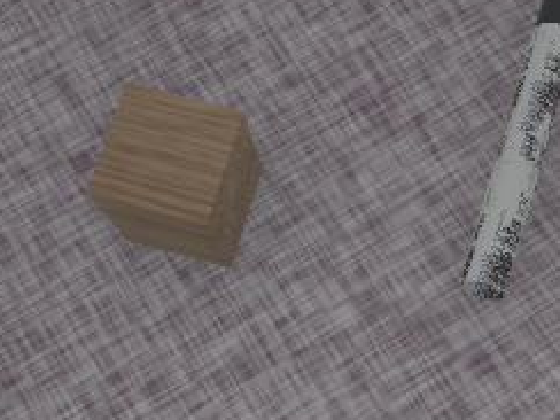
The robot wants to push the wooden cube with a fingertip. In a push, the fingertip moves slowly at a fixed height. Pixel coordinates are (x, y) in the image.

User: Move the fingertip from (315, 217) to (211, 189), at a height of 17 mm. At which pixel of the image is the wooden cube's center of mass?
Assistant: (181, 180)

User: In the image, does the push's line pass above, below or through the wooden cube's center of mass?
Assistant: Through it

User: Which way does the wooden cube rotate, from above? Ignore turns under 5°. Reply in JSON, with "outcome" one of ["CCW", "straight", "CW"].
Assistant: {"outcome": "straight"}
